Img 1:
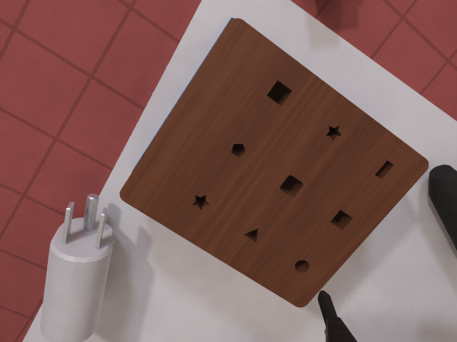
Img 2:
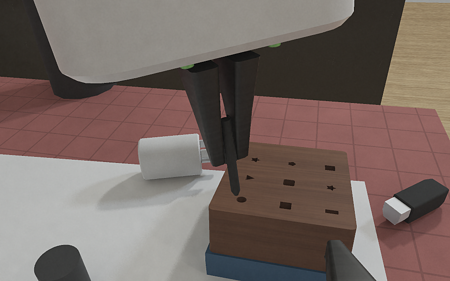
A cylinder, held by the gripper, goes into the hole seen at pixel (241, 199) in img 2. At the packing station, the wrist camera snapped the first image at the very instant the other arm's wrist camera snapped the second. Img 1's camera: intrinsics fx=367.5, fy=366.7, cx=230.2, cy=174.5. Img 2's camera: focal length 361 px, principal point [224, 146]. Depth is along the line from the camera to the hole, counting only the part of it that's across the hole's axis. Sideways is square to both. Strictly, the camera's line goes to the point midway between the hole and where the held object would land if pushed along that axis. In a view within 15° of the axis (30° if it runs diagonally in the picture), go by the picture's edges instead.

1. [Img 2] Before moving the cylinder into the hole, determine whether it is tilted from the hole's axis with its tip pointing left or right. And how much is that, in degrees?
right, 7.5°
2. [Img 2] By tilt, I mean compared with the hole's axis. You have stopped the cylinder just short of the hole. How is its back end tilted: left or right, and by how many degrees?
Left, 7.5°
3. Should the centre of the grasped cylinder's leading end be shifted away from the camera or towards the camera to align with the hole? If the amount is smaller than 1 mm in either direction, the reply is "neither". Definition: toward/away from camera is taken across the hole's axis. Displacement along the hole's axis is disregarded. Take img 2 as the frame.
away
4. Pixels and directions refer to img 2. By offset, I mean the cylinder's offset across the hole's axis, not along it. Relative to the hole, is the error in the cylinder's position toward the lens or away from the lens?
Toward the lens
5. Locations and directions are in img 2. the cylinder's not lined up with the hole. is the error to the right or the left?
to the left
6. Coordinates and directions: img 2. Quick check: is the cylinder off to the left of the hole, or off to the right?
It's off to the left.
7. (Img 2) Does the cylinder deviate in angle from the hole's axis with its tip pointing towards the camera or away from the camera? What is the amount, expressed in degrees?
away, 3.7°
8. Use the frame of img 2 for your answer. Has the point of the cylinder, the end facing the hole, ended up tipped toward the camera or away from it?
Away from it
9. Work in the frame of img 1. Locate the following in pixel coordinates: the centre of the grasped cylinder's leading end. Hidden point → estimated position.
[322, 292]
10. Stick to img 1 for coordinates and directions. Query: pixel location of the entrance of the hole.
[301, 266]
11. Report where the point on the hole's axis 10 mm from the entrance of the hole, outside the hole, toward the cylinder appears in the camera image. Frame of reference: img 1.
[307, 281]
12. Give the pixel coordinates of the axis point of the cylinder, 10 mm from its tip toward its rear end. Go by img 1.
[329, 313]
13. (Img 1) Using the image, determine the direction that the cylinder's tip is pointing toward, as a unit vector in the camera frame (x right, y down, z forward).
[-0.01, -0.43, 0.90]
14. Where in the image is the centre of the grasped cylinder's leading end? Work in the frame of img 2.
[236, 194]
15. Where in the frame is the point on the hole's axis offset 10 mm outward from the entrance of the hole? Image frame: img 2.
[241, 183]
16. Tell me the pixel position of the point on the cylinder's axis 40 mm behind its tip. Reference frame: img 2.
[225, 124]
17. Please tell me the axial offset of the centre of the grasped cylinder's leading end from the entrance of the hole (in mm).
8.5 mm
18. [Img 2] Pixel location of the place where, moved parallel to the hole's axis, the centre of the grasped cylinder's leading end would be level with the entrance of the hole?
[236, 208]
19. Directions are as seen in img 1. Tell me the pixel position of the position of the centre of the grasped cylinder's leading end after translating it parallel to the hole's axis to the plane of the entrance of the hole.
[316, 279]
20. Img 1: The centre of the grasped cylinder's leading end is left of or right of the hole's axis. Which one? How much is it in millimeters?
right, 3.6 mm
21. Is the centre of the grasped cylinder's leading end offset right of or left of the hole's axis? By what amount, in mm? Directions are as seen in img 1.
right, 3.6 mm
